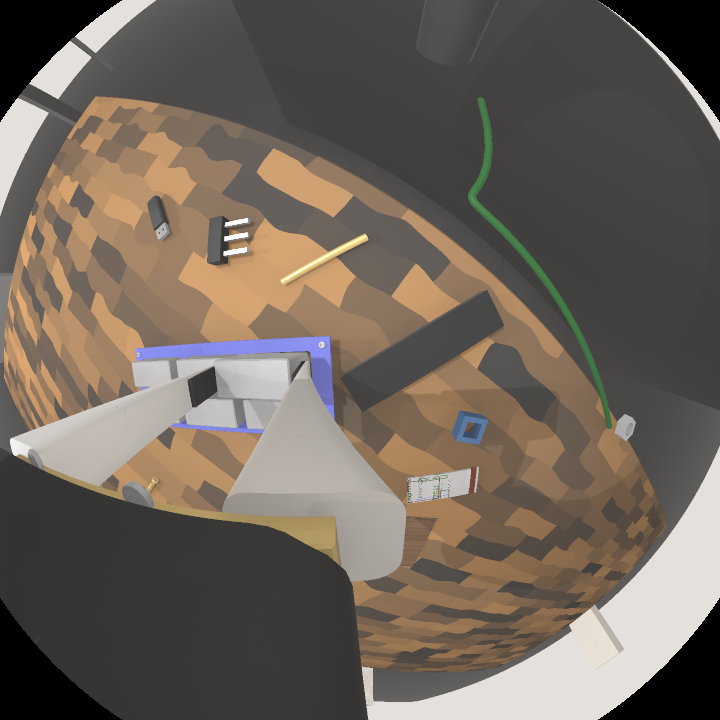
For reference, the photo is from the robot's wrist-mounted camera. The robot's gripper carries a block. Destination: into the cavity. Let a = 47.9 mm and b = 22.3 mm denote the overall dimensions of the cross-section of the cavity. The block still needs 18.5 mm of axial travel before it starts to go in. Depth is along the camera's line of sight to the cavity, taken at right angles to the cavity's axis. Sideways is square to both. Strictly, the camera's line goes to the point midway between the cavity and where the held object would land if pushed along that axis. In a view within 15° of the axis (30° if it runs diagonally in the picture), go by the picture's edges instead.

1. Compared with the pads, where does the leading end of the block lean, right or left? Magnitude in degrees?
right, 13°
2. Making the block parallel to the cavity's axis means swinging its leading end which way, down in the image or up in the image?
up
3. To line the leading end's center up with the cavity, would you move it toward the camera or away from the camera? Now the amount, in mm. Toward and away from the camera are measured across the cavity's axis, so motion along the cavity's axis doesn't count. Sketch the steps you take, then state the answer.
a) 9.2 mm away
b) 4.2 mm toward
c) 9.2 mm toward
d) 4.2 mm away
Leading end at (274, 370), cavity at (278, 368)
Gap along the axis ≈ 18.5 mm
Pushed straight in, it lands at (282, 364)
Its miss has a component of 5.6 px toward the camera
Scale that way ≈ 1.34 px/mm
Offset = 5.6 / 1.34 = 4.2 mm
Answer: d
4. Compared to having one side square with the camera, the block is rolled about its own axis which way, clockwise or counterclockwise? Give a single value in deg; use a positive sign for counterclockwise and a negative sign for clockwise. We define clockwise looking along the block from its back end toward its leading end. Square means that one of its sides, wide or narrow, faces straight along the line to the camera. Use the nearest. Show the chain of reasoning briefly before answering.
Across its leading end, its midline runs from (273, 354) to (275, 385)
Square to the camera, that would run from (268, 355) to (279, 384)
So it's rolled about 18° clockwise
Answer: -18
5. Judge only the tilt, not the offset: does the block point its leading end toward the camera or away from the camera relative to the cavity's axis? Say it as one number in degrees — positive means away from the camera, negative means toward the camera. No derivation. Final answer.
-5
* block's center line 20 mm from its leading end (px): (258, 376)
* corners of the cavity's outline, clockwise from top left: (245, 353), (310, 351), (312, 383), (249, 384)
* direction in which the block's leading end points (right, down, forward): [0.13, -0.13, 0.98]
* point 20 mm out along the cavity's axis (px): (268, 374)
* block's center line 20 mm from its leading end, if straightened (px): (262, 377)
